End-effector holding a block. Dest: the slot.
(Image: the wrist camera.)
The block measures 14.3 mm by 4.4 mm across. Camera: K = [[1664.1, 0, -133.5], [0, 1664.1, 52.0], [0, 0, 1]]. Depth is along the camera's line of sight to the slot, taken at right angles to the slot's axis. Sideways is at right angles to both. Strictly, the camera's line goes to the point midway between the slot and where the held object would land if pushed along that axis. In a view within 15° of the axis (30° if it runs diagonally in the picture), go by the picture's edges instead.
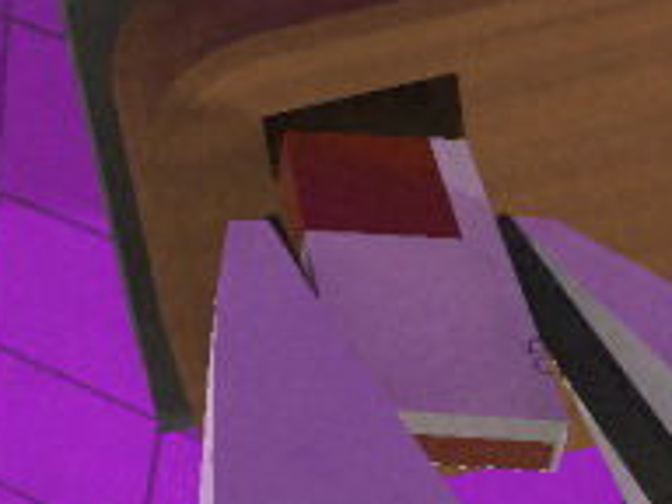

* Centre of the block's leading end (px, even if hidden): (368, 151)
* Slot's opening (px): (363, 127)
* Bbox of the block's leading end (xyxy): [289, 135, 448, 168]
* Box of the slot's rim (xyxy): [261, 71, 465, 180]
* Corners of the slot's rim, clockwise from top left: (261, 116), (457, 71), (465, 137), (273, 180)
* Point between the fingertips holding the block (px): (383, 238)
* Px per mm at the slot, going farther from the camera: 10.5
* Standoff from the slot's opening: 2.4 mm
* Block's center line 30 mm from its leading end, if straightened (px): (501, 368)
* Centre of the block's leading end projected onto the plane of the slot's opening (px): (360, 138)
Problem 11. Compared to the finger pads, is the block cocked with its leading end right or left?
Right
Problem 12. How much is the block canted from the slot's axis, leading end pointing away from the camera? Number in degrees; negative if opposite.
-2
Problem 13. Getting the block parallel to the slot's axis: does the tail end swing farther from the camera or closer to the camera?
Closer
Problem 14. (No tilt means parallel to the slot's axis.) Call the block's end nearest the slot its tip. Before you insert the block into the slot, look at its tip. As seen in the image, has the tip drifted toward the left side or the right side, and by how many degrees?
The right side, 9 degrees
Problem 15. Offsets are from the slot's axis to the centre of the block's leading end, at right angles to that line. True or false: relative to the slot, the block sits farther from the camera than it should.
True
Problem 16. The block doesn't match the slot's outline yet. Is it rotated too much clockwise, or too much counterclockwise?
It's rotated too much clockwise.
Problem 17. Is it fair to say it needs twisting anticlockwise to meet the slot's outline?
Yes
